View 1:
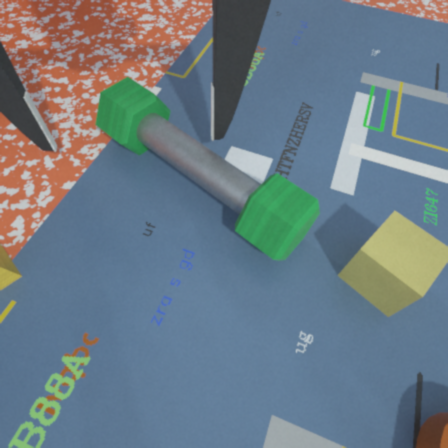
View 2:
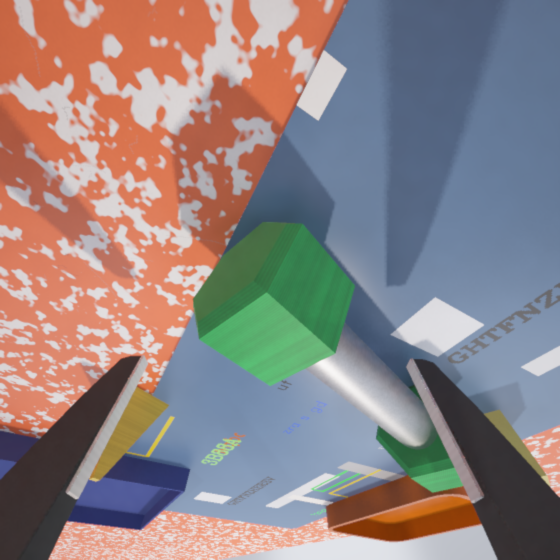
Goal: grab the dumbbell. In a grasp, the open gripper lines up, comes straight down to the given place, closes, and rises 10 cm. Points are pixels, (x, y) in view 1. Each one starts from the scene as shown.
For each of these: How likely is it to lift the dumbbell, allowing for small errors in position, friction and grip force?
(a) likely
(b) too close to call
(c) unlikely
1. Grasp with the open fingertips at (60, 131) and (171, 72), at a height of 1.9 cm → c
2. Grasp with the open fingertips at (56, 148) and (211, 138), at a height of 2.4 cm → c
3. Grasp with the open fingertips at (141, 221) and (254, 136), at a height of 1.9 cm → a
